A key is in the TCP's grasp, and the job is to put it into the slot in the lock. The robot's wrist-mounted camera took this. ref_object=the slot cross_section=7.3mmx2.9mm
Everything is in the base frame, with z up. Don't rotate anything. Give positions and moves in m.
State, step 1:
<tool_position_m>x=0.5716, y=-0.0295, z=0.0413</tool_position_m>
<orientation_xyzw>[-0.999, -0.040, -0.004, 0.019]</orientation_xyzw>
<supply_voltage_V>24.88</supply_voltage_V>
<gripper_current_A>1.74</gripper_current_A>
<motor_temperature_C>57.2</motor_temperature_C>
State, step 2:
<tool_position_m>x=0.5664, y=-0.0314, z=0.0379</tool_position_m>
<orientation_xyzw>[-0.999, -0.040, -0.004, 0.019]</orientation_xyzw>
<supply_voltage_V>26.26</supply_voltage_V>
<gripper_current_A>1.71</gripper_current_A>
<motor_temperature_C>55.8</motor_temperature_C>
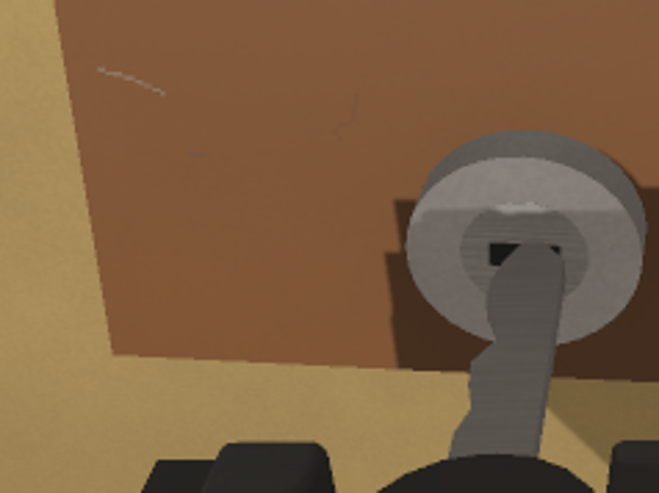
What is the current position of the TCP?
x=0.5664, y=-0.0314, z=0.0379

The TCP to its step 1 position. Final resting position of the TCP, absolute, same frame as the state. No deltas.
x=0.5716, y=-0.0295, z=0.0413

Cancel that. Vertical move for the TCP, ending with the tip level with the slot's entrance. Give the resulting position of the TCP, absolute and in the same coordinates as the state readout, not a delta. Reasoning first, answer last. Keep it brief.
Now at x=0.5664, y=-0.0314, z=0.0379
Move by x=0.0000, y=0.0000, z=-0.0002
x: 0.5664 + 0.0000 = 0.5664
y: -0.0314 + 0.0000 = -0.0314
z: 0.0379 - 0.0002 = 0.0377
Answer: x=0.5664, y=-0.0314, z=0.0377
